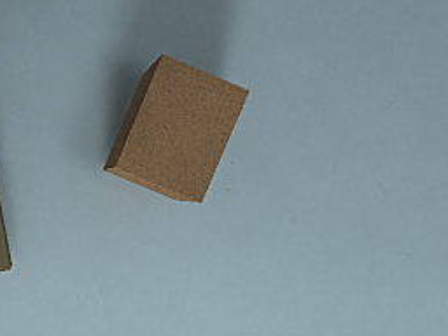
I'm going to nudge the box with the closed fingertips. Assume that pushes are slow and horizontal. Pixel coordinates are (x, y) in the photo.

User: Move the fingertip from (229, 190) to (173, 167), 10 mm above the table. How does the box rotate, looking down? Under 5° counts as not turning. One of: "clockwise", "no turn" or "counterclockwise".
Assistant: clockwise
